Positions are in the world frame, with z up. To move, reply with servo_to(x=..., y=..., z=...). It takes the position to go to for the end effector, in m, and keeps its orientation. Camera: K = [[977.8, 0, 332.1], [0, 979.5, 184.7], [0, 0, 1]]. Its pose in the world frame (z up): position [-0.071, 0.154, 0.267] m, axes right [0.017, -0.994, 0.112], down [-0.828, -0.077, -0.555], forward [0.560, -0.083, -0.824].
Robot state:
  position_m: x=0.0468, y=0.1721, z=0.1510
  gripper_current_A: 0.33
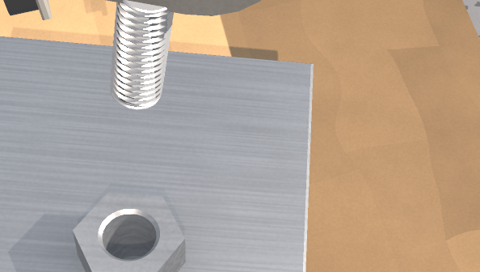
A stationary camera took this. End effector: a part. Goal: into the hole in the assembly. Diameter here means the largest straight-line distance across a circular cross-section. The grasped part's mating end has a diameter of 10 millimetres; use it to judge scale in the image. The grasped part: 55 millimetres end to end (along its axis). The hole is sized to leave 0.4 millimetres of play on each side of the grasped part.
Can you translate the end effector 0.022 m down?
servo_to(x=0.0468, y=0.1721, z=0.1290)
